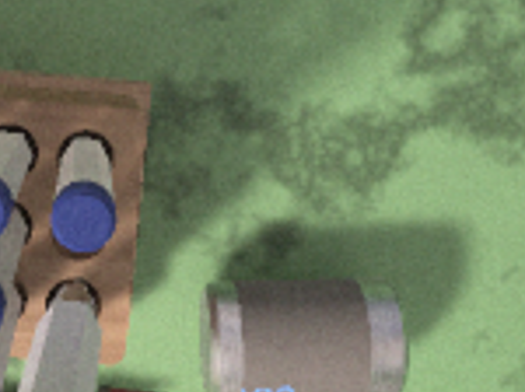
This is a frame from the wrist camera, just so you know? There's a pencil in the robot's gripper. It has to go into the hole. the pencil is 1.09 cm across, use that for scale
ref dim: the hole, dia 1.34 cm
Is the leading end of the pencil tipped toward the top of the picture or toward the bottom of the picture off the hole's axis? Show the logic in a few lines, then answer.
Leading end at [80, 279]
30 mm back along its center line: [66, 346]
If it were straight, that would be at [78, 332]
The difference has a component of 13.5 px toward the bottom of the picture
At about 6.04 px/mm, that's 13.5 / 6.04 = 2.2 mm
Its back end leans asin(2.2 / 30) = 4° that way, so its leading end points toward the top of the picture
Final answer: up
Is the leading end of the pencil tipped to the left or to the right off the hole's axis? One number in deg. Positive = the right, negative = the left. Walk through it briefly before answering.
Leading end at [80, 279]
30 mm back along its center line: [66, 346]
If it were straight, that would be at [78, 332]
The difference has a component of 11.9 px to the left
At about 6.32 px/mm, that's 11.9 / 6.32 = 1.9 mm
Its back end leans asin(1.9 / 30) = 4° that way, so its leading end points to the right
Final answer: 4
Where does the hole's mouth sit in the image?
[79, 233]
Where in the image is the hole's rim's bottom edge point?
[79, 260]
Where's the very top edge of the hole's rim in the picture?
[79, 205]
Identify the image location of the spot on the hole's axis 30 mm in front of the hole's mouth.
[77, 267]
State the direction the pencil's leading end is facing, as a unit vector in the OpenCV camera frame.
[0.07, -0.24, 0.97]
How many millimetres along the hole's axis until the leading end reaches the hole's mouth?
Can't tell exactly from nearly end-on: probably 30 to 54 mm. A look from the side would help.
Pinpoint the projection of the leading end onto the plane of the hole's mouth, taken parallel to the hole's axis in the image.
[82, 226]
